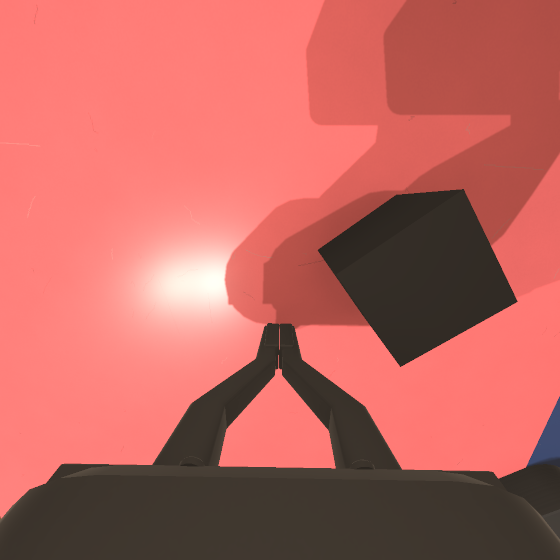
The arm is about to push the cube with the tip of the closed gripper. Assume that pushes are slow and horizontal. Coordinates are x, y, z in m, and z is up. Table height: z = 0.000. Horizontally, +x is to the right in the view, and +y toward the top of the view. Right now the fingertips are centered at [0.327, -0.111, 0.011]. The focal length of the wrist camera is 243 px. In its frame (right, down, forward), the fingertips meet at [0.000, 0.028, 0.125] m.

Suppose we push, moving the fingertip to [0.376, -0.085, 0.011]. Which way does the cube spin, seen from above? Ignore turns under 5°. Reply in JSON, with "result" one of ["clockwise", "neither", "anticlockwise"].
{"result": "anticlockwise"}

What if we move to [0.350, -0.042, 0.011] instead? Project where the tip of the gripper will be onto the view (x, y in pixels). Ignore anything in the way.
[333, 188]

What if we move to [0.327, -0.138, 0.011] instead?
[280, 377]

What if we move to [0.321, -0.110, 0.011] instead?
[267, 331]

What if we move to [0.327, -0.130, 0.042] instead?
[278, 410]
